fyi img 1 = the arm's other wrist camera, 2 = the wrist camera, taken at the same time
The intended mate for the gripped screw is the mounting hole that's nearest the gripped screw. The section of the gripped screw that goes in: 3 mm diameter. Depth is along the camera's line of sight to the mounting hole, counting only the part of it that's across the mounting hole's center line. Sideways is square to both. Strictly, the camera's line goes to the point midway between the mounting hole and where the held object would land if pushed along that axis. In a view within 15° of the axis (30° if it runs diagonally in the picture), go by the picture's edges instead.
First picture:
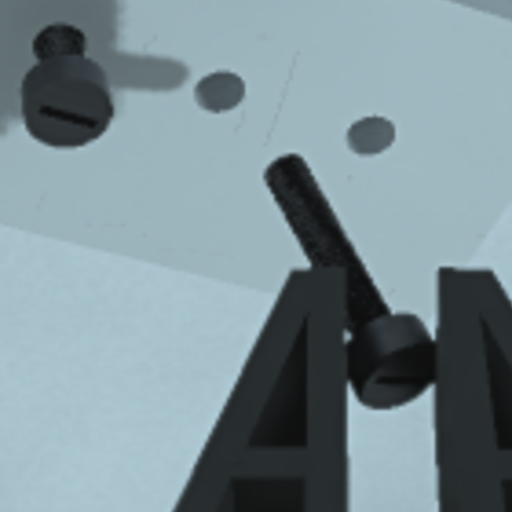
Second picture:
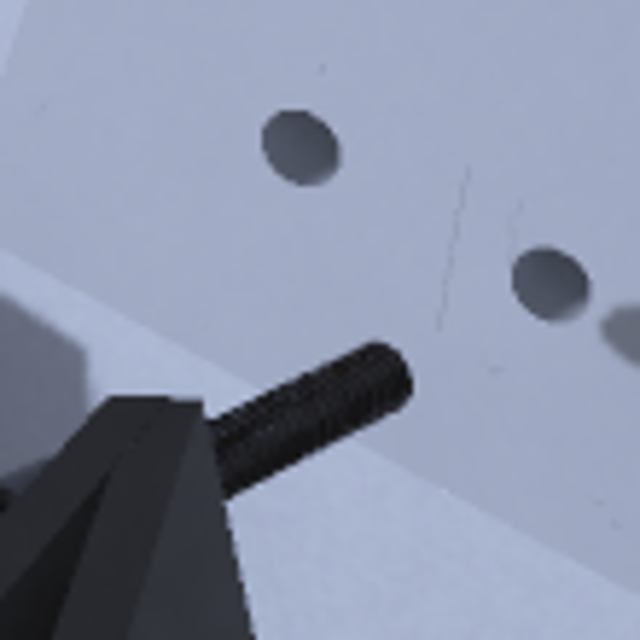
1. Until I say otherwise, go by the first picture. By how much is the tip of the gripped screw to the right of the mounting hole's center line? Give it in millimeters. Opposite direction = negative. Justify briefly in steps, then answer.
Tip at (283, 169), mounting hole at (219, 92)
Gap along the axis ≈ 8.4 mm
Pushed straight in, it lands at (264, 89)
Its miss has a component of 43.8 px to the right
Scale that way ≈ 14.72 px/mm
Offset = 43.8 / 14.72 = 3.0 mm
So: +3.0
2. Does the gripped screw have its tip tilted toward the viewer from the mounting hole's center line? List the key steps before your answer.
Tip at (283, 169)
10 mm back along its center line: (346, 281)
If it were straight, that would be at (310, 275)
The difference has a component of 17.8 px away from the viewer
At about 11.62 px/mm, that's 17.8 / 11.62 = 1.5 mm
Its back end leans asin(1.5 / 10) = 9° that way, so its tip points toward the viewer
So: yes
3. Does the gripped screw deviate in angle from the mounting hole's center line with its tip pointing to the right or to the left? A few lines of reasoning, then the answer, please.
Tip at (283, 169)
10 mm back along its center line: (346, 281)
If it were straight, that would be at (310, 275)
The difference has a component of 34.3 px to the right
At about 16.28 px/mm, that's 34.3 / 16.28 = 2.1 mm
Its back end leans asin(2.1 / 10) = 12° that way, so its tip points to the left
So: left
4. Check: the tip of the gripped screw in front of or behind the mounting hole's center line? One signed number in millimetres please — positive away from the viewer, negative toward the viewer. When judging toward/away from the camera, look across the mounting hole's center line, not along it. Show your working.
The first picture: tip at (283, 169), mounting hole at (219, 92)
The second picture: tip at (385, 375), mounting hole at (551, 285)
Let g be the gap along the axis, d the offset away from the first picture's camera, and s the offset to the right in the first picture
s ≈ 3.0 mm
In the first picture it looks 5.8 mm out along the axis: 0.64 g + 0.77 d - 0.01 s = 5.8
In the second picture it looks 6.7 mm out along the axis: 0.61 g - 0.5 d + 0.61 s = 6.7
Solving: g = 8.4 mm, d = 0.6 mm
So: +0.6
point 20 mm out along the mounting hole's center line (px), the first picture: (265, 298)
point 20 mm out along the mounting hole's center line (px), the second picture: (304, 552)
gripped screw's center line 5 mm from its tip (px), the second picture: (291, 422)
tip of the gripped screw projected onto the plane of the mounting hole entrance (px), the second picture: (482, 275)
